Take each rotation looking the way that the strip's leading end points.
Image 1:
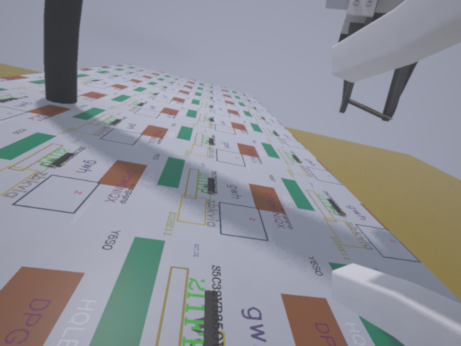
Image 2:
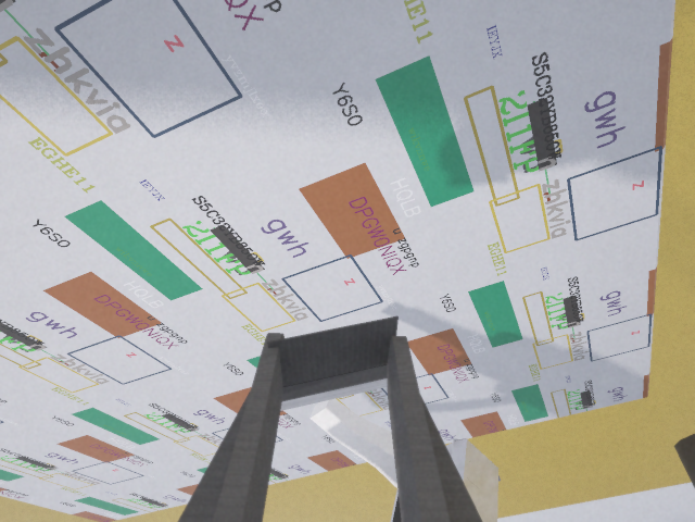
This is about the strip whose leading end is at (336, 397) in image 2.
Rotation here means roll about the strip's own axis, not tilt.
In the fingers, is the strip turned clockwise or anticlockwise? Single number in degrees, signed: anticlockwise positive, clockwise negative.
15
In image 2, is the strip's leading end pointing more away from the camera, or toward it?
Away
